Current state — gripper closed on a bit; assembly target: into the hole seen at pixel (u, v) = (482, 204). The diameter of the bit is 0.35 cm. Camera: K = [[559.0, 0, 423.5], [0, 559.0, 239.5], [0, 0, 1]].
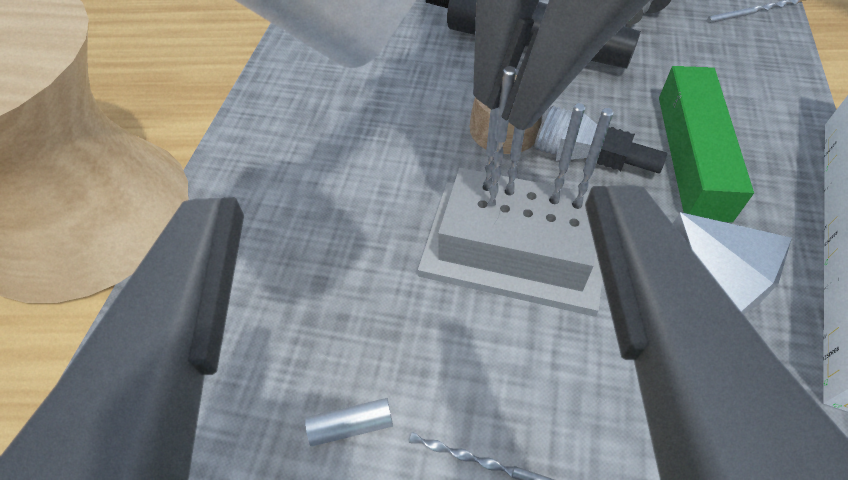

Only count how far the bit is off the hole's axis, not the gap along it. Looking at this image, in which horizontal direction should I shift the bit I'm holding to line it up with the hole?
To the left.
